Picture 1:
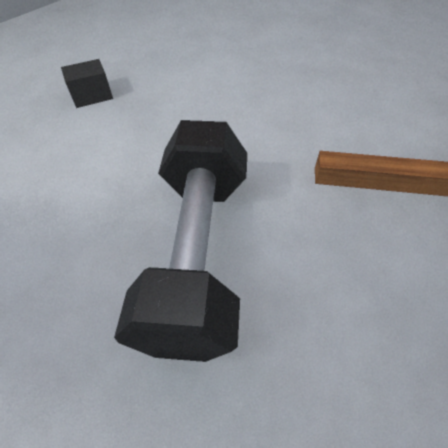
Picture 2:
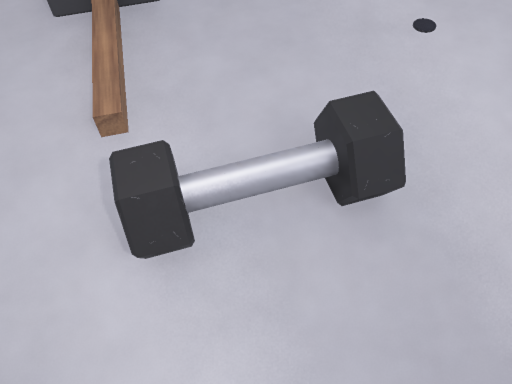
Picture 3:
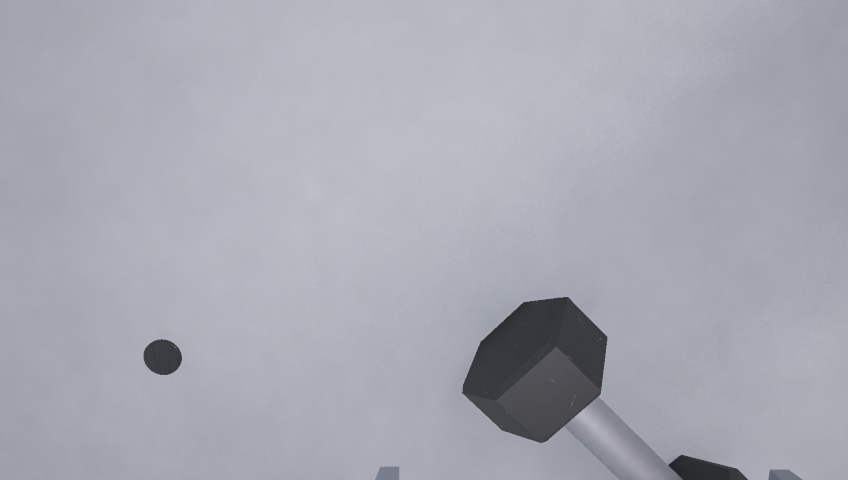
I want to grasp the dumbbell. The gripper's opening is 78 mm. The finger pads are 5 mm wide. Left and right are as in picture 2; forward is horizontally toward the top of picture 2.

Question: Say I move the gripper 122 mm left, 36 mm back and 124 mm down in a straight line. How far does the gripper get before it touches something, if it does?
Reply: All the way
